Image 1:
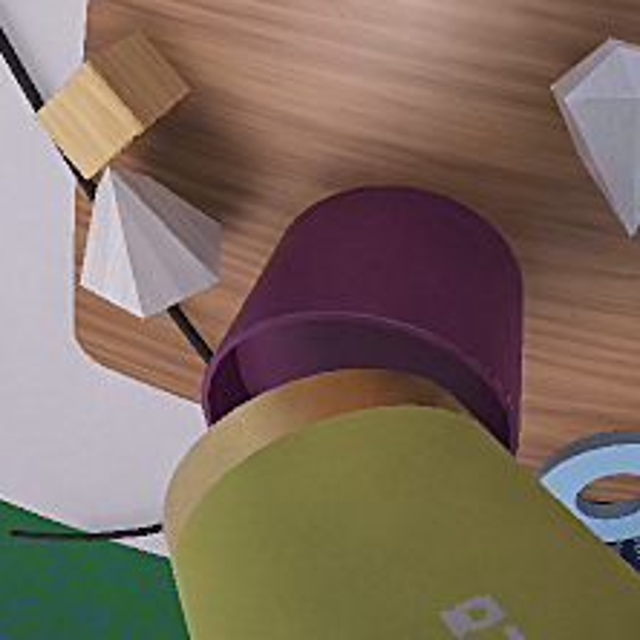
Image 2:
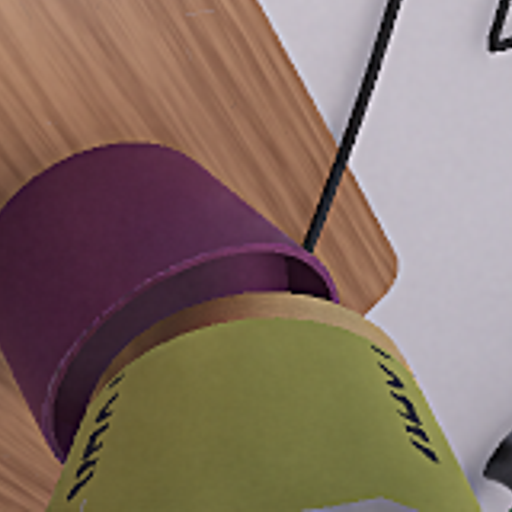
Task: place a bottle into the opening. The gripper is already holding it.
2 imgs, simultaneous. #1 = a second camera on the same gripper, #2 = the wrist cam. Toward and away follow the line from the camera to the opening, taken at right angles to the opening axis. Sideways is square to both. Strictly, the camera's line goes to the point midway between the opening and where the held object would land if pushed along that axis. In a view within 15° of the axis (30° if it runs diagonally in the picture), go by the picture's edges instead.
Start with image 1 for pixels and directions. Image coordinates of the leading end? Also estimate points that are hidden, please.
(326, 495)

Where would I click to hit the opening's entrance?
(354, 434)

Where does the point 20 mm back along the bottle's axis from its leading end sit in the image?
(363, 559)

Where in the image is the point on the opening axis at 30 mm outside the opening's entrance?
(320, 540)

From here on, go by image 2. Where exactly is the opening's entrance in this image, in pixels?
(203, 378)

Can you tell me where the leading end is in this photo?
(251, 429)

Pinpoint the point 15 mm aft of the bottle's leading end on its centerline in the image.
(253, 466)

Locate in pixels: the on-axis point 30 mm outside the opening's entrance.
(277, 463)

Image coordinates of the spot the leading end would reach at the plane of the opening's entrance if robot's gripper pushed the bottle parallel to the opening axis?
(208, 379)

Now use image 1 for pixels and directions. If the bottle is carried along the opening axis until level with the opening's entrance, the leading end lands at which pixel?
(346, 434)

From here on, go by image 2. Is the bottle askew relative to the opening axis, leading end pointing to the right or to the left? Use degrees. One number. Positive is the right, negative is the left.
17

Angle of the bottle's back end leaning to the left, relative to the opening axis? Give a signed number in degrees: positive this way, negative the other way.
17

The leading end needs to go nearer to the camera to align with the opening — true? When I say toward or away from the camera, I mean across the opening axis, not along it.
yes

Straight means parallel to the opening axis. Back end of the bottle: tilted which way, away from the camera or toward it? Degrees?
Toward the camera, 30°

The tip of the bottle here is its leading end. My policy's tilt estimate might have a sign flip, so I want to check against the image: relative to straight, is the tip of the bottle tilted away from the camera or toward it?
The tip is tilted away from the camera.

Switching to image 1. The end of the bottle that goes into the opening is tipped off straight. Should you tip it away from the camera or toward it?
toward

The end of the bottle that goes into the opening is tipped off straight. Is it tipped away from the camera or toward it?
away
